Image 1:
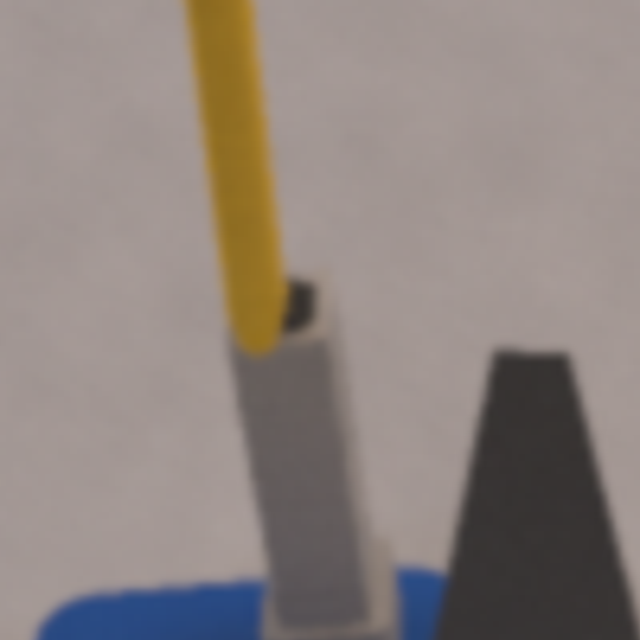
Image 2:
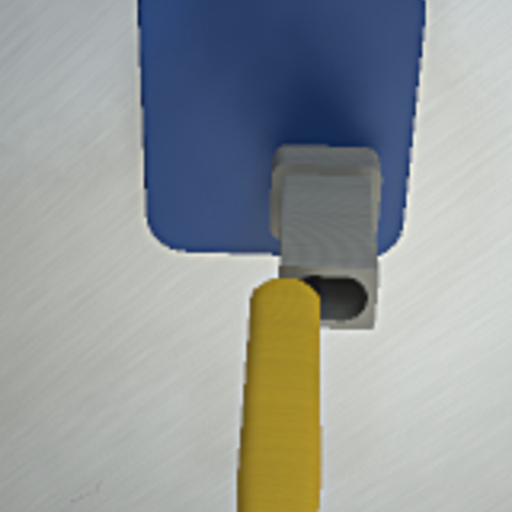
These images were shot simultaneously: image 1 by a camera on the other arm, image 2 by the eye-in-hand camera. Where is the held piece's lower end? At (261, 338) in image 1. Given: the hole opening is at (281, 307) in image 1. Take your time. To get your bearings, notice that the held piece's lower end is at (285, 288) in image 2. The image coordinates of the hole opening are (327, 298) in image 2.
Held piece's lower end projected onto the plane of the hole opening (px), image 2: (285, 287)
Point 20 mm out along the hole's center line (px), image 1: (251, 127)
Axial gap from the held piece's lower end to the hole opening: 0.2 mm

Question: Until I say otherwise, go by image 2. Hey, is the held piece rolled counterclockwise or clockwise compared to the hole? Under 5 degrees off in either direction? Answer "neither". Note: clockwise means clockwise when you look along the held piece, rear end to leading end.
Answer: neither

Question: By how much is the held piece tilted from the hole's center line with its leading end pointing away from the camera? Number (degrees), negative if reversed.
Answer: -3

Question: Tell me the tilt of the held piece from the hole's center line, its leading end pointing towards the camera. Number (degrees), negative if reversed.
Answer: 3

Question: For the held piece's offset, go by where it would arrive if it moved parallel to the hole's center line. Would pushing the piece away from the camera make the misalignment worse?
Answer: No

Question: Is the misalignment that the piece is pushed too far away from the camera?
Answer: No
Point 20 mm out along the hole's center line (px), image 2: (329, 364)
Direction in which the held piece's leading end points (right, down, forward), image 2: [0.03, -0.68, 0.73]

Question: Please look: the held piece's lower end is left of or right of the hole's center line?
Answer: Left
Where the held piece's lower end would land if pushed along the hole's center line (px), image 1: (261, 340)
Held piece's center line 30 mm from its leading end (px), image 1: (225, 54)
